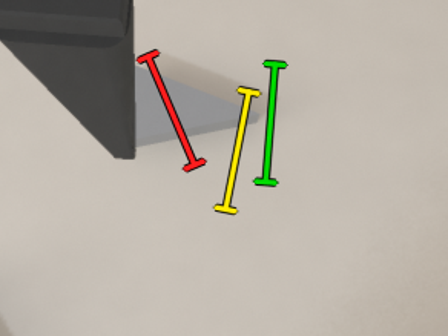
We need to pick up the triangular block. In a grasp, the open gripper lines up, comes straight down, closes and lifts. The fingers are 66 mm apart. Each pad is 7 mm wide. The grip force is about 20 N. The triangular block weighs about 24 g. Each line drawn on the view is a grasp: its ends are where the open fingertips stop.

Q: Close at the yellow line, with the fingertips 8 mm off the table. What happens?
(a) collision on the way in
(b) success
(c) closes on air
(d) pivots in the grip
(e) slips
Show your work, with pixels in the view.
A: Open fingertips: (225, 209) and (248, 91)
Way in: clear.
The fingers overlap it by 10 mm from their tips.
Width at the pads: 3 mm
Once gripped, the pads press on it about 15° from head-on.
Weight: about 24 g
Center of mass: (173, 110), 38 mm horizontally from the middle of where it's gripped
The pads can hold that.
Answer: b
